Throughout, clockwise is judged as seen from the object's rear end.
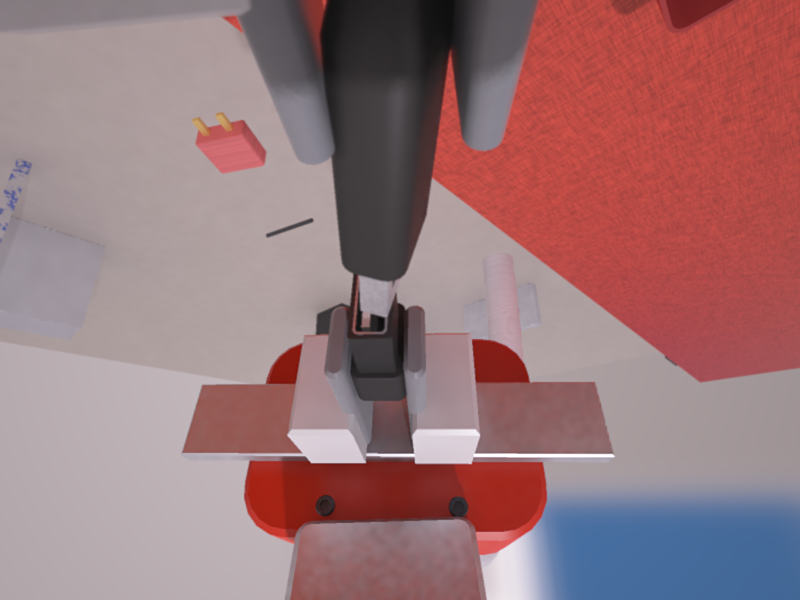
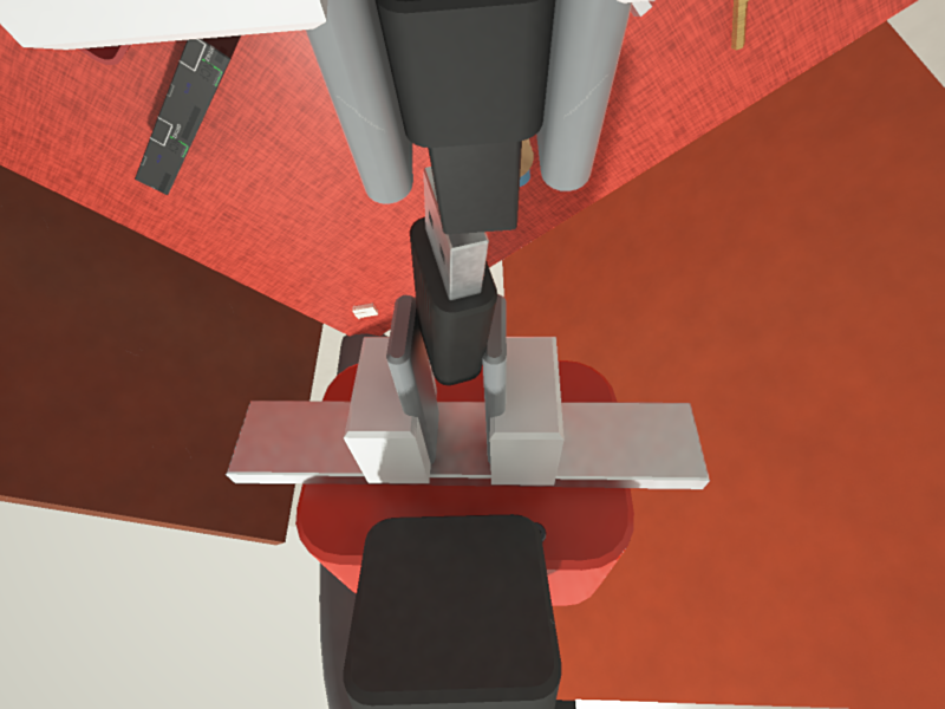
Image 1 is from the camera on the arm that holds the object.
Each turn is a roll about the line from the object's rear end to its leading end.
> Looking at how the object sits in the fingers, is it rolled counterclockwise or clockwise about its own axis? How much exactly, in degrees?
18° clockwise
